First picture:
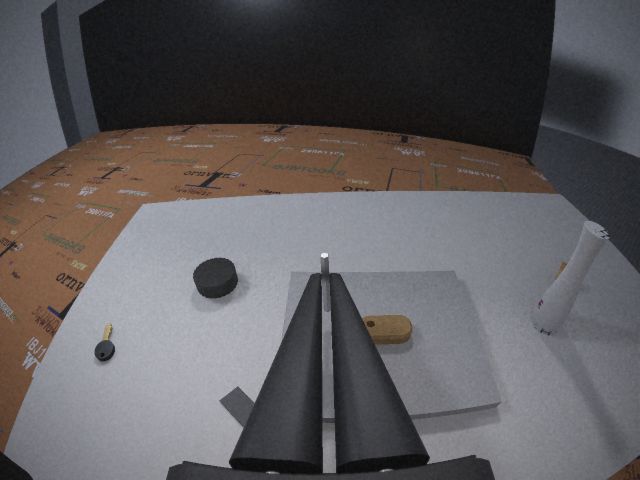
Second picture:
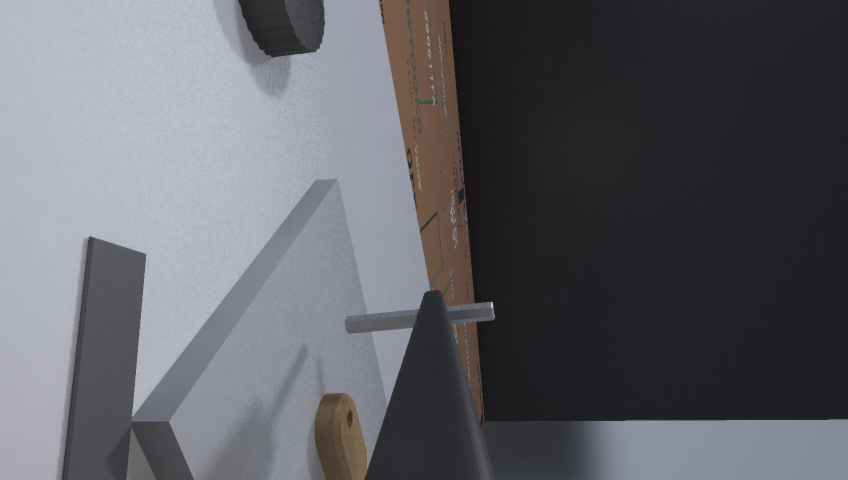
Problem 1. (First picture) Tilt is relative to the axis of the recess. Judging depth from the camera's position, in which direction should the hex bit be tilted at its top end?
Toward the camera's position
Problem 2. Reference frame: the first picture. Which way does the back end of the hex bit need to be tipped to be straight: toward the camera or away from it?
The back end needs to be tipped toward the camera.
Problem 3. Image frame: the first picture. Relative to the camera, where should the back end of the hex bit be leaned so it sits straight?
Toward the camera
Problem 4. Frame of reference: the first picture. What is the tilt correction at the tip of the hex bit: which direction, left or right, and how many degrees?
Left, 2°
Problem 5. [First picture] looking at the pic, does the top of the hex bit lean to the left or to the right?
left
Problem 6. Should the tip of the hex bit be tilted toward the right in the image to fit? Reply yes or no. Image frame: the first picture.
no
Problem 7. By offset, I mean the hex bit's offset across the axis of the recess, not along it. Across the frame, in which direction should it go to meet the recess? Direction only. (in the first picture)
right
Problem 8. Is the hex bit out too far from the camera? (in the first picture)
Yes
